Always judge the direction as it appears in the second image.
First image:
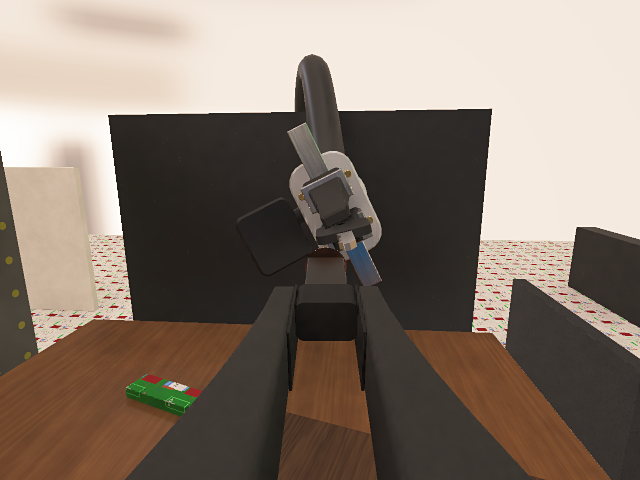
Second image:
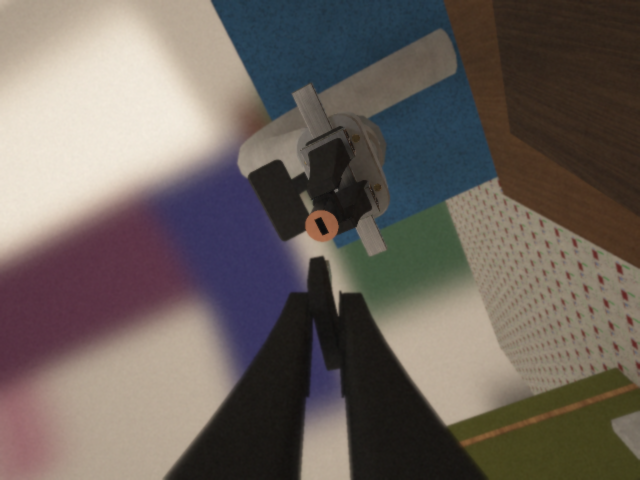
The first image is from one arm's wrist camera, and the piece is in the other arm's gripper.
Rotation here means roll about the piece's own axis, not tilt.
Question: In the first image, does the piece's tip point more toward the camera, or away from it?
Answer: Toward

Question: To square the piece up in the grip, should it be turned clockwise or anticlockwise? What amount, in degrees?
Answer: Clockwise, 12.5 deg
